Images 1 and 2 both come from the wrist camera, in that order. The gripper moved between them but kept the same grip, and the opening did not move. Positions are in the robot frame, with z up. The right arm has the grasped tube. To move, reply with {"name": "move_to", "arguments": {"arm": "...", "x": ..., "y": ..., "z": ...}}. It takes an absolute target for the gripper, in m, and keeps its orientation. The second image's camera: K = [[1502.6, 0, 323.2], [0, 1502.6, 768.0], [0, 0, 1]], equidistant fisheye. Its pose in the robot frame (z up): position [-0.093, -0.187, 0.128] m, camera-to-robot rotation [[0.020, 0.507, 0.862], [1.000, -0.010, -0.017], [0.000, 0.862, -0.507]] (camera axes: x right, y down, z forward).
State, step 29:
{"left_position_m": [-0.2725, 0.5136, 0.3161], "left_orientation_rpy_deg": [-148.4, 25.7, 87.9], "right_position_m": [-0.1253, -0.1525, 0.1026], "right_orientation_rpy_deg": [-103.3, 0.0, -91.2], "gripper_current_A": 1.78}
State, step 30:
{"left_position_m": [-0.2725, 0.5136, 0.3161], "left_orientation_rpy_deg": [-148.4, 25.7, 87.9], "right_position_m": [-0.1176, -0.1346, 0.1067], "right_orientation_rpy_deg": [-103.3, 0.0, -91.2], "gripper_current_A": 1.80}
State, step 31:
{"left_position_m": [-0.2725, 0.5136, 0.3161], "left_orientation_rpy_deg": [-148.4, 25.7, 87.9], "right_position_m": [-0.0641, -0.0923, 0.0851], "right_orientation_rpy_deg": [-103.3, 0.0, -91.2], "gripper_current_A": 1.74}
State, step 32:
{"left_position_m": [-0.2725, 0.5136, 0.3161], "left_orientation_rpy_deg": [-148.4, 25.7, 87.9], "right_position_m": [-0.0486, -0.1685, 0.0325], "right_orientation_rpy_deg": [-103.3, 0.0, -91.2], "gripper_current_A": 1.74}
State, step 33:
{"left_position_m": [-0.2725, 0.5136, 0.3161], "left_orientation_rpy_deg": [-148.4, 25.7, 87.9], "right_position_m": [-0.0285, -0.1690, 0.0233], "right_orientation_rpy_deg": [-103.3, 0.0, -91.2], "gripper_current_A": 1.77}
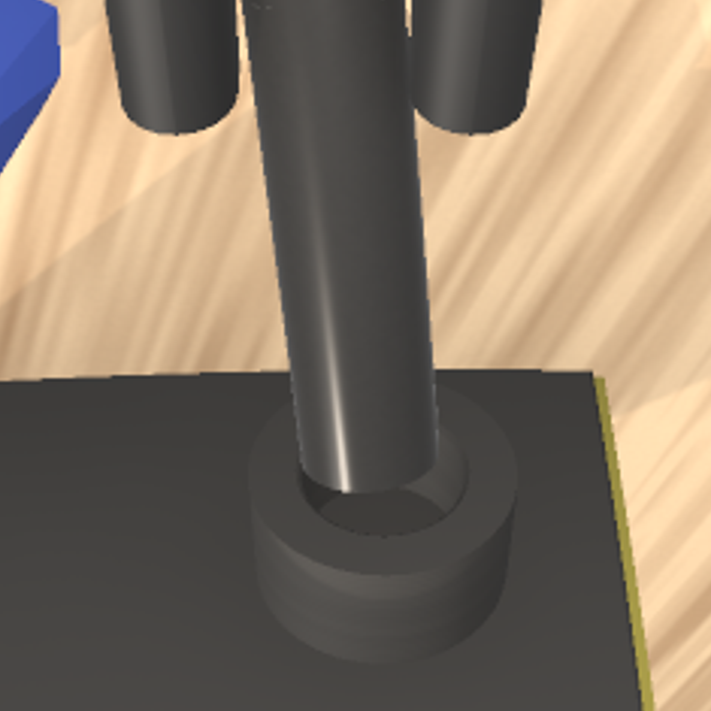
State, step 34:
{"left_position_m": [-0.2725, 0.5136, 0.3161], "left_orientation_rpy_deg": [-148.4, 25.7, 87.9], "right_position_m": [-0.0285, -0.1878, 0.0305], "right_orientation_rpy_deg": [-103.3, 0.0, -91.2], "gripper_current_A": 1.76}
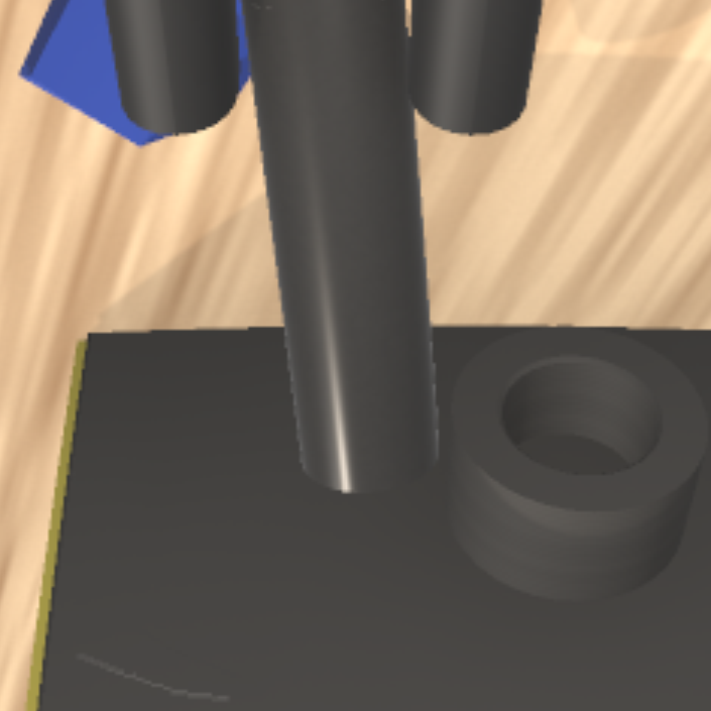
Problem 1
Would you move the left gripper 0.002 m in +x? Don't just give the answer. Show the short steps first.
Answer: Now at [-0.2725, 0.5136, 0.3161]
Move by [0.0020, 0.0000, 0.0000]
x: -0.2725 + 0.0020 = -0.2705
y: 0.5136 + 0.0000 = 0.5136
z: 0.3161 + 0.0000 = 0.3161
Answer: {"name": "move_to", "arguments": {"arm": "left", "x": -0.2705, "y": 0.5136, "z": 0.3161}}

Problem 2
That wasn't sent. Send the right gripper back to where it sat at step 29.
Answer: {"name": "move_to", "arguments": {"arm": "right", "x": -0.1253, "y": -0.1525, "z": 0.1026}}
